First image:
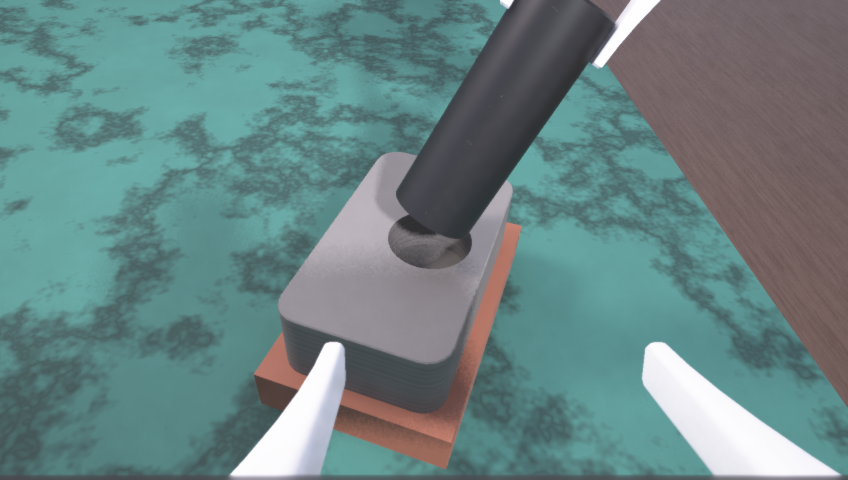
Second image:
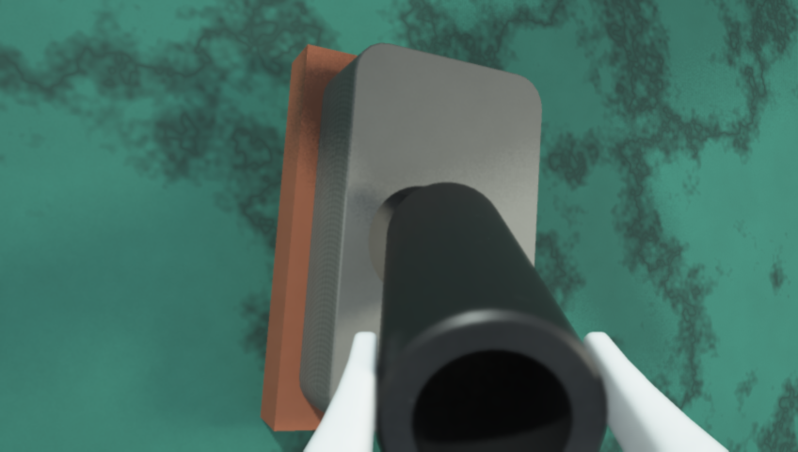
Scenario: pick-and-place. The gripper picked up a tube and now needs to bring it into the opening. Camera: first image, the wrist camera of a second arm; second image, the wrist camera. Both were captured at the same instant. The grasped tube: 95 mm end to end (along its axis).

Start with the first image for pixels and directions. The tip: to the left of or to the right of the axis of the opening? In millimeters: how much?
0.1 mm left

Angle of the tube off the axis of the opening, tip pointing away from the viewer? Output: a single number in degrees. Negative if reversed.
-16

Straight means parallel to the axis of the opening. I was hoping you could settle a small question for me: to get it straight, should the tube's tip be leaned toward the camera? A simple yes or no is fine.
No

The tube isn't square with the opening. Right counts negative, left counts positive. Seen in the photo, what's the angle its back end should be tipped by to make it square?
26°
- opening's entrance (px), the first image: (430, 238)
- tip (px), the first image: (432, 212)
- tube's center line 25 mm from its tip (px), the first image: (465, 162)
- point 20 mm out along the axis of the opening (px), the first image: (433, 202)
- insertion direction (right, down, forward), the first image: [-0.06, 0.72, 0.69]
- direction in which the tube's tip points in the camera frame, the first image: [-0.50, 0.76, 0.42]
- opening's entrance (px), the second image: (422, 243)
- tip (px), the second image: (445, 240)
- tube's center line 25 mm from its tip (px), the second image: (452, 268)
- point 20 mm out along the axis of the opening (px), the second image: (453, 240)
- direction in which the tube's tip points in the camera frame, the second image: [0.00, -0.26, 0.97]
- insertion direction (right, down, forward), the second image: [-0.41, 0.06, 0.91]
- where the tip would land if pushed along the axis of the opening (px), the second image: (422, 242)
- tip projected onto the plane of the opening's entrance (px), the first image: (429, 239)
